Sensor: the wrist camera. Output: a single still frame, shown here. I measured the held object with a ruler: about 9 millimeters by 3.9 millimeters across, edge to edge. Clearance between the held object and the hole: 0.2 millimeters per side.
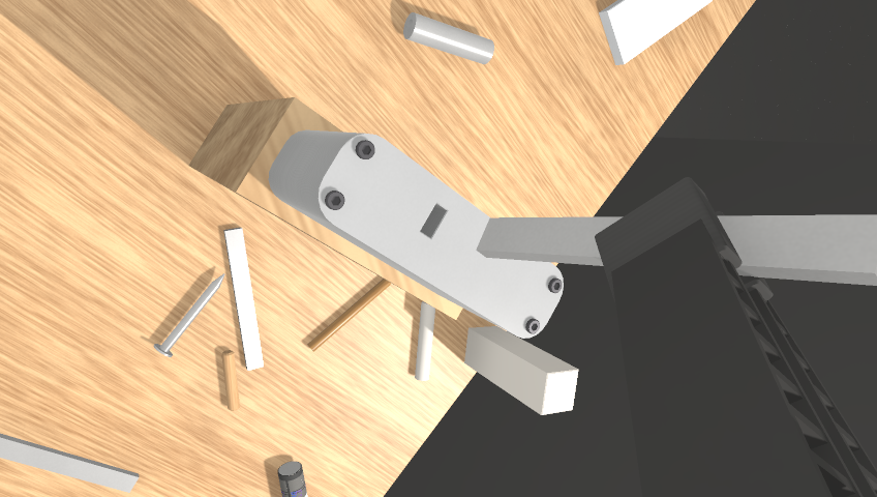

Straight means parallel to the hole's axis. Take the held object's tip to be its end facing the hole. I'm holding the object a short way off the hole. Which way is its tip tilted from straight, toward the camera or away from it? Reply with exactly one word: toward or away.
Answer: toward
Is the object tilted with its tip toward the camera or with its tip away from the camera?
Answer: It's tilted 5.5° with its tip toward the camera.
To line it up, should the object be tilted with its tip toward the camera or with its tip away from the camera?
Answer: Tilt it 5.5° with its tip away from the camera.
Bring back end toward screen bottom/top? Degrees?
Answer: Toward screen bottom, 10.3°
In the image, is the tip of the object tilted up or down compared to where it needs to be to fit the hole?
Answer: down
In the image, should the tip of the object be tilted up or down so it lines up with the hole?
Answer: up
